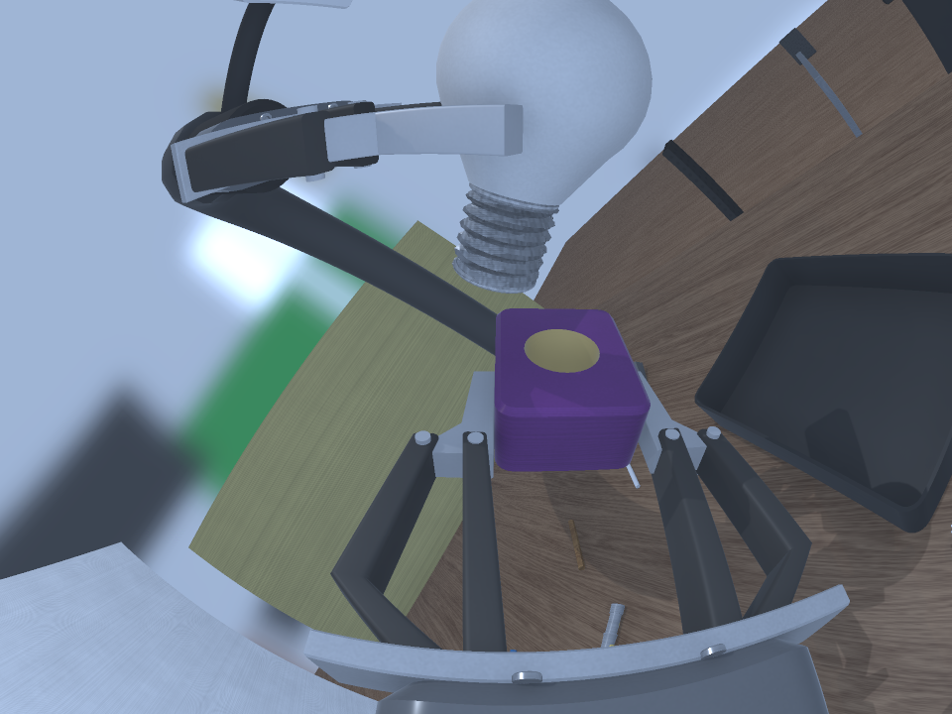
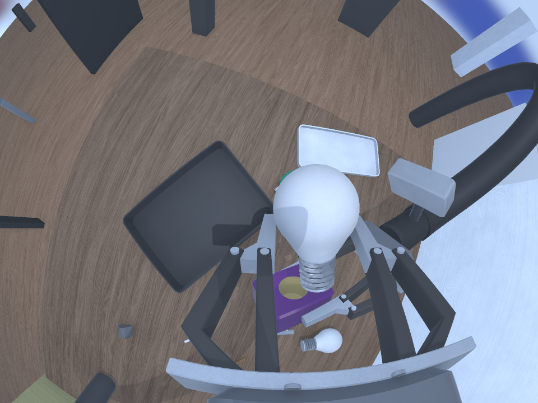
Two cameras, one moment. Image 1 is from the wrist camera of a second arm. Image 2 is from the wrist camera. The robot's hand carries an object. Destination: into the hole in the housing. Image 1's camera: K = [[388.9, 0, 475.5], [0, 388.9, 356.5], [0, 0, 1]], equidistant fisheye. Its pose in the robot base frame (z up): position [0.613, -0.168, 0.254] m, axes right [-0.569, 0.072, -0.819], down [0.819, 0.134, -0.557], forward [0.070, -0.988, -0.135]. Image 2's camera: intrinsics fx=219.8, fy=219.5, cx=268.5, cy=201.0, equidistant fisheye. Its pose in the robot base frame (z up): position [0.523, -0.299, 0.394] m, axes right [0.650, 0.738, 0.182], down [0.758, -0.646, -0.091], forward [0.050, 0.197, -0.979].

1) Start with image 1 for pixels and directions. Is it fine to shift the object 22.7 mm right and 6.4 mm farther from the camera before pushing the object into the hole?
Not yet. Tilt the object's tail end 13.5° left, pivoting on its leading end. Then make that move, and guide it straight in.
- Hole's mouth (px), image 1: (562, 349)
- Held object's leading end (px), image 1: (494, 274)
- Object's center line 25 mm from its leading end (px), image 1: (514, 193)
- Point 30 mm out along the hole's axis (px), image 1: (570, 268)
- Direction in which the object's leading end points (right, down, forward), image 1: [-0.20, 0.79, 0.58]
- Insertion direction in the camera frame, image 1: [0.03, 0.81, 0.58]
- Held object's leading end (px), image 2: (317, 282)
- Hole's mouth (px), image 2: (293, 287)
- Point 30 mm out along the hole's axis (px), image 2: (296, 264)
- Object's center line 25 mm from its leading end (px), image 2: (317, 253)
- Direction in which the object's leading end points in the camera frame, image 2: [0.10, 0.95, 0.29]
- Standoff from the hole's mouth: 29.6 mm
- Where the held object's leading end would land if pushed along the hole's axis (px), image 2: (311, 304)
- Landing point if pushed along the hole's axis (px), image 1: (494, 356)
